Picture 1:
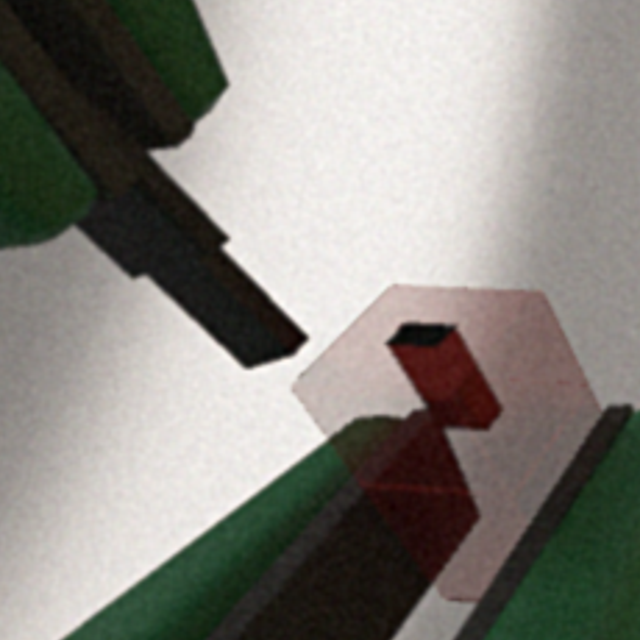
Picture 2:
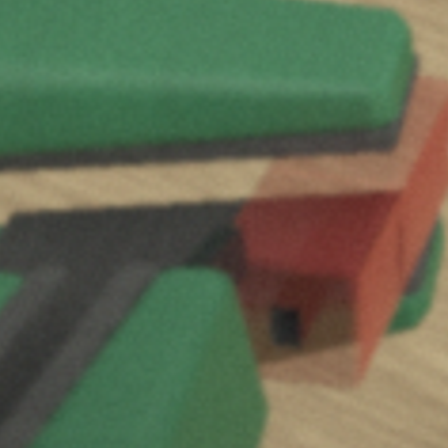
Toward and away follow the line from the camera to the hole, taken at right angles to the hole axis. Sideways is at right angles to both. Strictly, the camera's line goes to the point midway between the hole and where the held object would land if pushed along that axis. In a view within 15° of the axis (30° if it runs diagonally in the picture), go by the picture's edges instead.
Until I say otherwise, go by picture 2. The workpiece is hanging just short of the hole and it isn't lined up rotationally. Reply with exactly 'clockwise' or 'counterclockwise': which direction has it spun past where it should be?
counterclockwise
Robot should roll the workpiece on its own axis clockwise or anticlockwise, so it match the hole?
clockwise
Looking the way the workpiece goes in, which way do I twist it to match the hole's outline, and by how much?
Clockwise, 10.7°
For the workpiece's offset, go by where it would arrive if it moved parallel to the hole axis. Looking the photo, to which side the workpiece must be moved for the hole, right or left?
Right
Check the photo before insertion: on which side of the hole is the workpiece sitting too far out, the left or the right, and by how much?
The left, 6 mm
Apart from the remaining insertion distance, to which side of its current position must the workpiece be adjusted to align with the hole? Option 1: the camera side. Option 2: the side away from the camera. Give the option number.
2
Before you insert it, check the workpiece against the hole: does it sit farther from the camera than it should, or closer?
Closer
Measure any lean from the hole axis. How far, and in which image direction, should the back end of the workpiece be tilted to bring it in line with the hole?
5.5° to the right
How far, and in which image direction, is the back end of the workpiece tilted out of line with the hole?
5.5° to the left
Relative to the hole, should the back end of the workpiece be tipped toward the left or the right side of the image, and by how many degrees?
Toward the right side, 5.5 degrees
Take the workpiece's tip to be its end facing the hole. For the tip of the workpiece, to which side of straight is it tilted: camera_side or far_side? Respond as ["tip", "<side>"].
["tip", "far_side"]
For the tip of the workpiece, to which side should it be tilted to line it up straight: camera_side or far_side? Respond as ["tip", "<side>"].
["tip", "camera_side"]
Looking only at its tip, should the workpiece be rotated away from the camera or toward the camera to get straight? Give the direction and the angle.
Toward the camera, 13.5°
